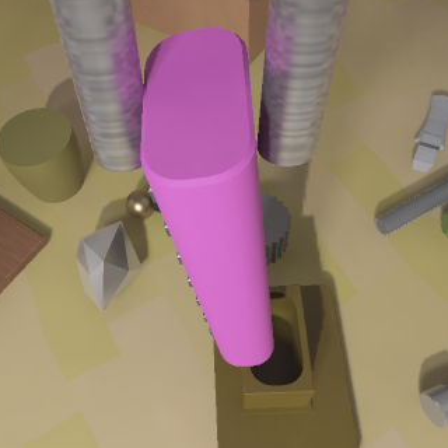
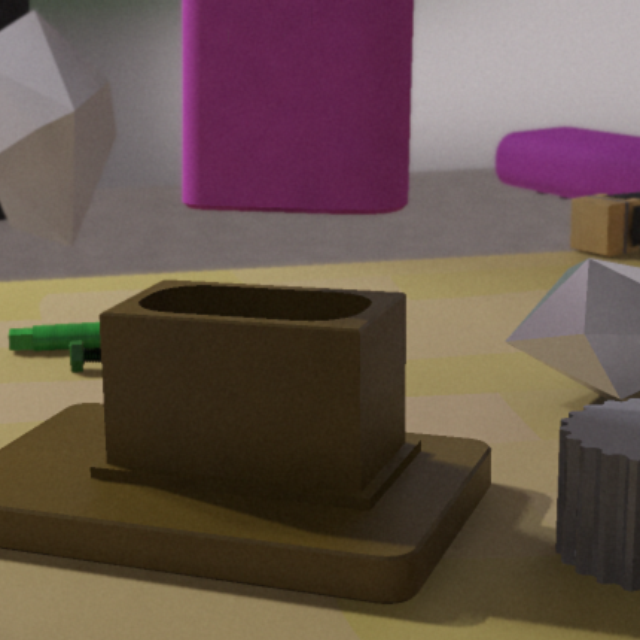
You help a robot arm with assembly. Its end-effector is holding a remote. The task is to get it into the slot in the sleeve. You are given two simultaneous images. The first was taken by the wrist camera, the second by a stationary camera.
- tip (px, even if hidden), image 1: (244, 317)
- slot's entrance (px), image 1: (273, 336)
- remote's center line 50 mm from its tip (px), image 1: (228, 246)
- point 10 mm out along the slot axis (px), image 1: (275, 327)
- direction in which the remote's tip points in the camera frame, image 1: [0.17, 0.44, 0.88]
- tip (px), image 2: (293, 208)
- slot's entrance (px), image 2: (253, 302)
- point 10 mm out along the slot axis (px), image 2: (251, 239)
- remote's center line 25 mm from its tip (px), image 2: (295, 48)
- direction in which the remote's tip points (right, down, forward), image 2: [0.01, 0.98, 0.19]
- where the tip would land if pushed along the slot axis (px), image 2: (294, 288)
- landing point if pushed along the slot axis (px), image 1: (244, 330)

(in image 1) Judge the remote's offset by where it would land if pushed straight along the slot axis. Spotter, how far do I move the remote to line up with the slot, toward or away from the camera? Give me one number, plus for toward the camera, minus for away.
+1.2 mm

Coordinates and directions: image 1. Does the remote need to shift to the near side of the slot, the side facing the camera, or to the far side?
near

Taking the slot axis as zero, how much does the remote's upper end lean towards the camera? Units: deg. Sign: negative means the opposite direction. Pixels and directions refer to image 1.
1

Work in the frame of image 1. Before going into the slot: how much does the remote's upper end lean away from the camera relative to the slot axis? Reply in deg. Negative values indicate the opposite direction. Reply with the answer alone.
-1

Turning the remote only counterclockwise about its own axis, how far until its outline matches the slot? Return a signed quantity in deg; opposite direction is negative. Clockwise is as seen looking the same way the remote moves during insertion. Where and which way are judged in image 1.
0

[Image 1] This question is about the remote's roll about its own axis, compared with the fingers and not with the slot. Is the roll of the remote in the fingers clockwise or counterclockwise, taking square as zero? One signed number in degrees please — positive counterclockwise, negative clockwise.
0

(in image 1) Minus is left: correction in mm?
11.1 mm

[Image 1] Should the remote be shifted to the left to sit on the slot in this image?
No

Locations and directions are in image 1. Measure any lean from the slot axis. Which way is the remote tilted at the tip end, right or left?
Right

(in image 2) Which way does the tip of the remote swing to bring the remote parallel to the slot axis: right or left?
right

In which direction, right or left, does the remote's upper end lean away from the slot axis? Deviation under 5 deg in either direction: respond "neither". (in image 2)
neither
